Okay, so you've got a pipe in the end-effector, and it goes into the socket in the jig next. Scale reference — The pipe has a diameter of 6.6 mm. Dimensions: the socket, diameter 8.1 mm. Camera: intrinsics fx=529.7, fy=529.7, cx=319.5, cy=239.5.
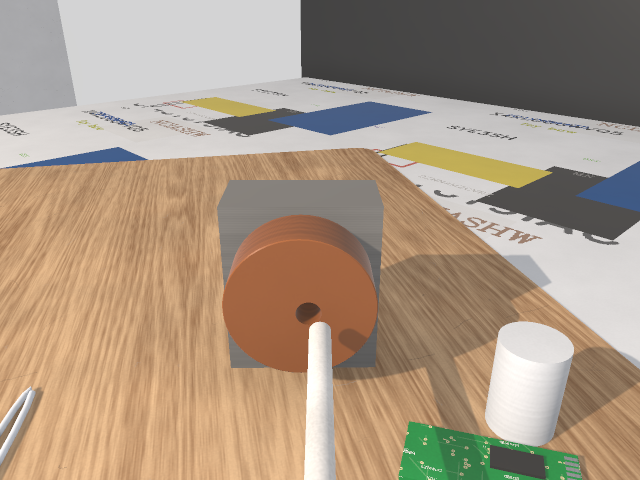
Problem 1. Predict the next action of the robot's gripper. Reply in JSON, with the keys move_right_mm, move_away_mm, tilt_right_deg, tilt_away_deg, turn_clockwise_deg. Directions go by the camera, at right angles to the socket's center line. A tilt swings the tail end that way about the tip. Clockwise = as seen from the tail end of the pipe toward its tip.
{"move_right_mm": -3.5, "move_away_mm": -2.0, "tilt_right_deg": 0, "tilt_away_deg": 0, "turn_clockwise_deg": 0}

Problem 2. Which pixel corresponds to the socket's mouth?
(308, 313)

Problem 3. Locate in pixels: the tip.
(319, 331)

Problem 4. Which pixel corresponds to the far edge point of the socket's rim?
(308, 324)

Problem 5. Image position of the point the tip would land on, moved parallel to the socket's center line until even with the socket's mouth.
(319, 319)

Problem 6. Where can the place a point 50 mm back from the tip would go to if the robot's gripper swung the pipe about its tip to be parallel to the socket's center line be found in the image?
(321, 464)

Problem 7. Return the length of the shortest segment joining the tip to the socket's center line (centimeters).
0.40 cm
